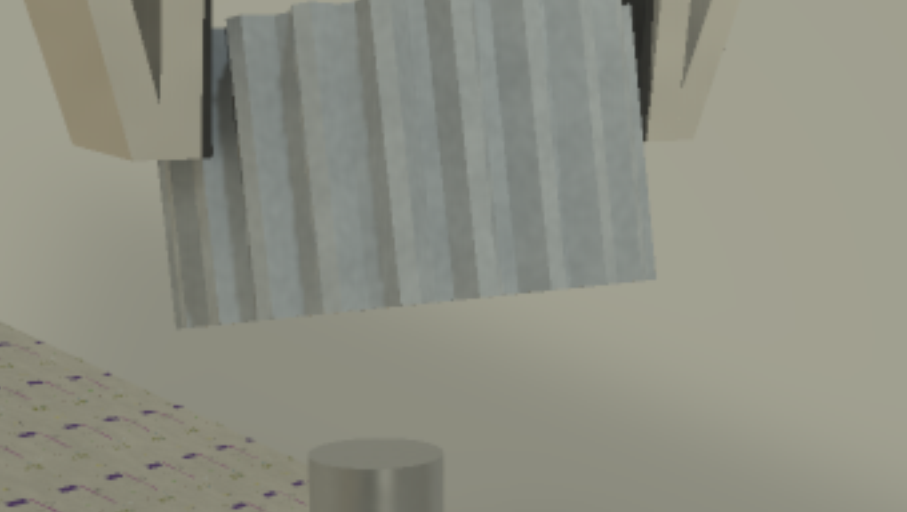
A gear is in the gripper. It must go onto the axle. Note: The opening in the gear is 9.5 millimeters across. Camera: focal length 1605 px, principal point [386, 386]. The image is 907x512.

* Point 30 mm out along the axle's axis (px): [368, 2]
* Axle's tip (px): [375, 453]
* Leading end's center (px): [415, 304]

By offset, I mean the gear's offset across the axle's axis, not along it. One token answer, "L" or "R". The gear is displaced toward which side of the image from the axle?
R
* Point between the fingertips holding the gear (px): [400, 142]

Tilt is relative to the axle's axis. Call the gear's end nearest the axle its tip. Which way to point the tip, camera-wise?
Away from the camera.
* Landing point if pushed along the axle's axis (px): [417, 456]

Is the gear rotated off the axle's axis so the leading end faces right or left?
Right
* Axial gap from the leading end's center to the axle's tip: 10 mm
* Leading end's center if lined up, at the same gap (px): [373, 302]
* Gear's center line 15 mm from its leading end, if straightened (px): [412, 74]
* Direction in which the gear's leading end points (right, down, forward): [0.10, 0.99, 0.05]
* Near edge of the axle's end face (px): [375, 469]
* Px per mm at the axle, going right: 14.6
